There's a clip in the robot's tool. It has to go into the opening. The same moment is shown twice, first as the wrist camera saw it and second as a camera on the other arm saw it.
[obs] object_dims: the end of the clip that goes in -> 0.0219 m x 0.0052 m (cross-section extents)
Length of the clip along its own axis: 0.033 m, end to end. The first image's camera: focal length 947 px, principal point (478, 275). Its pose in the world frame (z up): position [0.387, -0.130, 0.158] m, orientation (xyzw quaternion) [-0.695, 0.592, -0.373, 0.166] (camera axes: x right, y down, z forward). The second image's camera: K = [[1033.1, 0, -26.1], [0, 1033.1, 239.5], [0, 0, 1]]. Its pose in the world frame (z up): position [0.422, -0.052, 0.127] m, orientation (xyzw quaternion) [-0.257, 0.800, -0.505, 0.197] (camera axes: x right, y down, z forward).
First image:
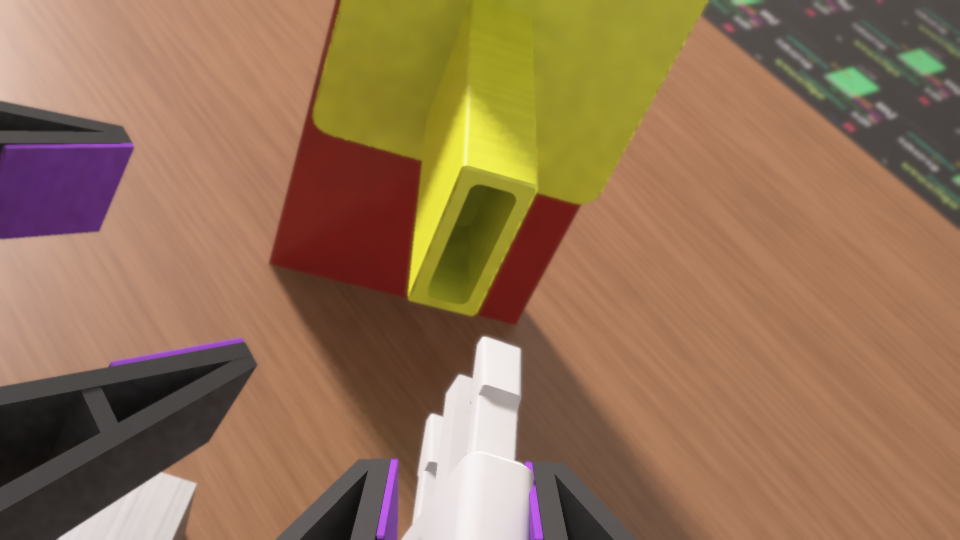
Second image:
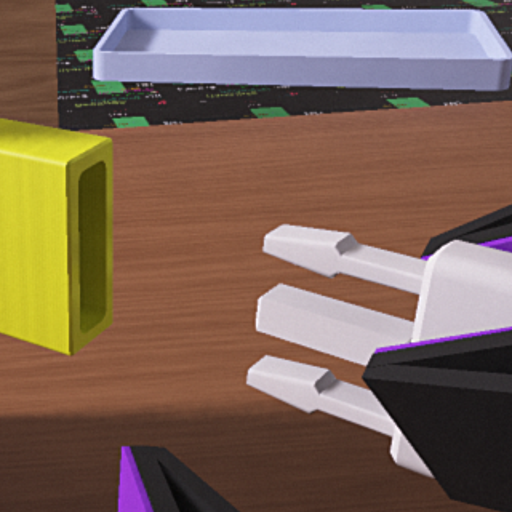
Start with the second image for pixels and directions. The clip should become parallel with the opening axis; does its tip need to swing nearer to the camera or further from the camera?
Nearer
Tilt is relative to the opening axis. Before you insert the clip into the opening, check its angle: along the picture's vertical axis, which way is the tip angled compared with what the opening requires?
Up
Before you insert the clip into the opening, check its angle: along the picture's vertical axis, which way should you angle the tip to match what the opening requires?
Down
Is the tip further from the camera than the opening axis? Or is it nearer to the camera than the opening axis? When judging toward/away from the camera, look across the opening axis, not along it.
Further
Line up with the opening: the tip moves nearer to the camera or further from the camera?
Nearer
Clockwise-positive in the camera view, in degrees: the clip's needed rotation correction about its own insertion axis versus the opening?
-4°
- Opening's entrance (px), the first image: (469, 248)
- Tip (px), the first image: (471, 387)
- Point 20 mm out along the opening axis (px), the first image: (464, 353)
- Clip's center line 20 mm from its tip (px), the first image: (457, 525)
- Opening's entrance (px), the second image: (93, 249)
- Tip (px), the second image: (265, 305)
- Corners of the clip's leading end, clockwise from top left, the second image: (264, 235), (284, 223), (265, 369), (246, 385)
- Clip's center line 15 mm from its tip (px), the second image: (390, 344)
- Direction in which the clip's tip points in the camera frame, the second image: [-0.76, -0.25, 0.60]
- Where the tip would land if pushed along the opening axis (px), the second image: (100, 262)
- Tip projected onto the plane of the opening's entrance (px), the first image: (475, 264)
